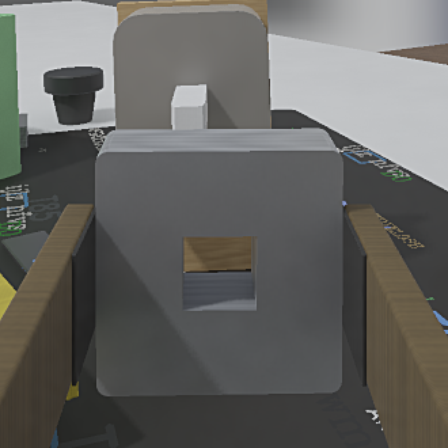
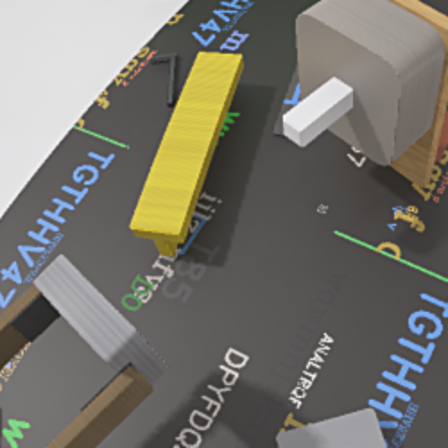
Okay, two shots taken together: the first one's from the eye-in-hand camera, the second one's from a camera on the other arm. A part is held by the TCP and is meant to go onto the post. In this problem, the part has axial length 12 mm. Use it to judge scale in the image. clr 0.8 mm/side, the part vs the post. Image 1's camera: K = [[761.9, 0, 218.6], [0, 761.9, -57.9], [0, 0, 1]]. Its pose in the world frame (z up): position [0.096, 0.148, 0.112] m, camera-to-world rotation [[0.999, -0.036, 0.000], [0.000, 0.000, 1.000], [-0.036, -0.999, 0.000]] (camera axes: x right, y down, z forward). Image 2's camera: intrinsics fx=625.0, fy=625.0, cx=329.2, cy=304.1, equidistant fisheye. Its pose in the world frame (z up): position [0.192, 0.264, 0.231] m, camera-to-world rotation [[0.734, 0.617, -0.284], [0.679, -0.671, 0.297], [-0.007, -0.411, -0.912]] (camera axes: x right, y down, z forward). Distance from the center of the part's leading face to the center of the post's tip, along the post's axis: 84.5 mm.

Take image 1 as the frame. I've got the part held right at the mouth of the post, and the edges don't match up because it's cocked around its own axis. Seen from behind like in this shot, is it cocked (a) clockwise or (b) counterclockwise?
a
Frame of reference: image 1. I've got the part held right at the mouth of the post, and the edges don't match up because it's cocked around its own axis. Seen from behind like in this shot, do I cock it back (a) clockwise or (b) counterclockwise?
b
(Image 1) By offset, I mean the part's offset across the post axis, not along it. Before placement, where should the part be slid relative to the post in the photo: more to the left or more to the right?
It should be slid more to the left.
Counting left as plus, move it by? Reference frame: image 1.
8 mm
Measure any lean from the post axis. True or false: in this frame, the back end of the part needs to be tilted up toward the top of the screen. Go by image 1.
True
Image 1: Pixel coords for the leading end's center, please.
(217, 239)
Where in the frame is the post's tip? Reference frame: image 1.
(188, 120)
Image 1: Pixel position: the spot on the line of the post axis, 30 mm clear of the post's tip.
(183, 150)
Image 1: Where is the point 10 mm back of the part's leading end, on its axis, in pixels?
(219, 267)
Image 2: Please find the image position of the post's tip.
(291, 133)
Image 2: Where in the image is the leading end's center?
(117, 312)
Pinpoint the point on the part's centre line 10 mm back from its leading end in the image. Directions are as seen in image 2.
(94, 336)
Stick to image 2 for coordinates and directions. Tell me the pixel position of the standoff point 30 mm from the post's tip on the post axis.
(227, 185)
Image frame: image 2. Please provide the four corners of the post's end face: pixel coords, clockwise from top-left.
(282, 120), (299, 131), (300, 145), (284, 134)
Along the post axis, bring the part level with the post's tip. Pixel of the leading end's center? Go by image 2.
(308, 145)
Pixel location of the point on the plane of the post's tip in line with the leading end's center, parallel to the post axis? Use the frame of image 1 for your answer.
(218, 119)
